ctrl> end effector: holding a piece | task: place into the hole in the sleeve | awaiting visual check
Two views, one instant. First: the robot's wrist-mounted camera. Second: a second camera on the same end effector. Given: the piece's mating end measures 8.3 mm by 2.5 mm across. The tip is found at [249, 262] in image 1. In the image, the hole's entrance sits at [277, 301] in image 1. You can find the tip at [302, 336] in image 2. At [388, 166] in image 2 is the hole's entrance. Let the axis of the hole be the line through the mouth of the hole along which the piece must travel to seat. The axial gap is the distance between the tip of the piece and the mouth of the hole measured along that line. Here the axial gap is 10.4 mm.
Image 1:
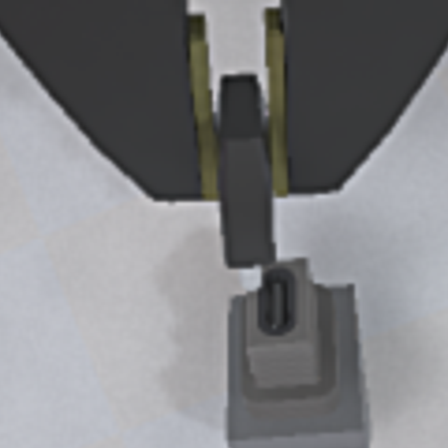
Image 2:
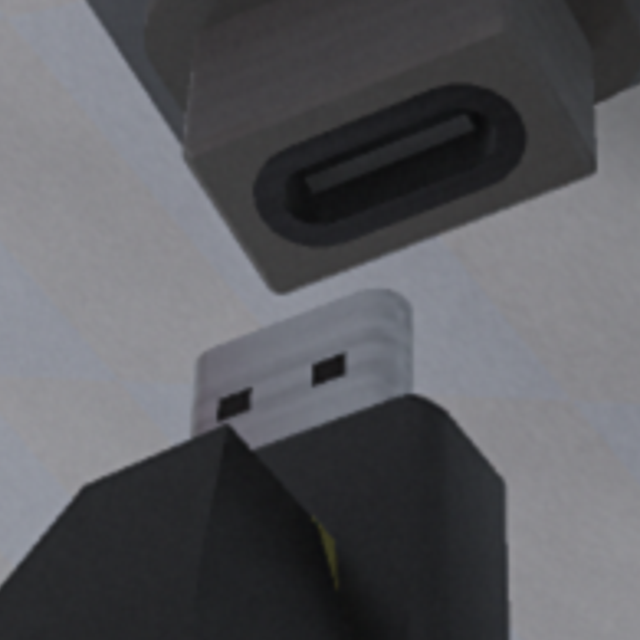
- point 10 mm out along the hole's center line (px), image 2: [382, 337]
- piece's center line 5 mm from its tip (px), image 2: [299, 447]
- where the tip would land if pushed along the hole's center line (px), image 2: [314, 159]
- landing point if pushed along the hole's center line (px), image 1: [265, 317]

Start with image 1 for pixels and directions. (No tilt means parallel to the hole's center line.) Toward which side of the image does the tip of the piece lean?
Left

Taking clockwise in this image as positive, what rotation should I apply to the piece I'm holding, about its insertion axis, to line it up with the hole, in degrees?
+3°

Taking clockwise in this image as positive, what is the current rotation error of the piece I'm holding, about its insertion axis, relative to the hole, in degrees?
-3°

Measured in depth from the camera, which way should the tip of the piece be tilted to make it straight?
Toward the camera

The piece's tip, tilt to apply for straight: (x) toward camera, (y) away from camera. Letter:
x

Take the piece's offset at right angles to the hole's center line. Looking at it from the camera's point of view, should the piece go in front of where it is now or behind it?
behind
